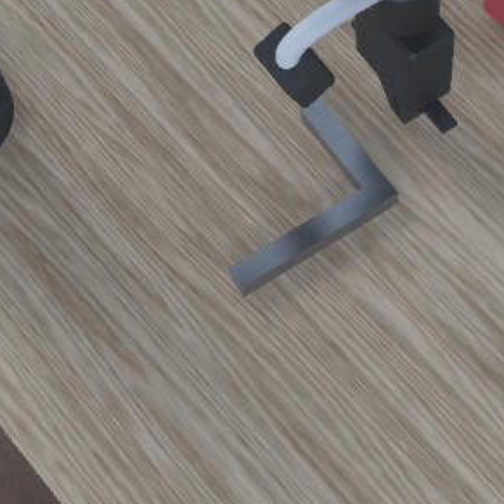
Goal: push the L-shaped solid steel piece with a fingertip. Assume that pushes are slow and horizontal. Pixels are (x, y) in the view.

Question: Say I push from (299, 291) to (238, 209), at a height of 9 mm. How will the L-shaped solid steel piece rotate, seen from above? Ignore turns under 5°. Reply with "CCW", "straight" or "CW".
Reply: CW
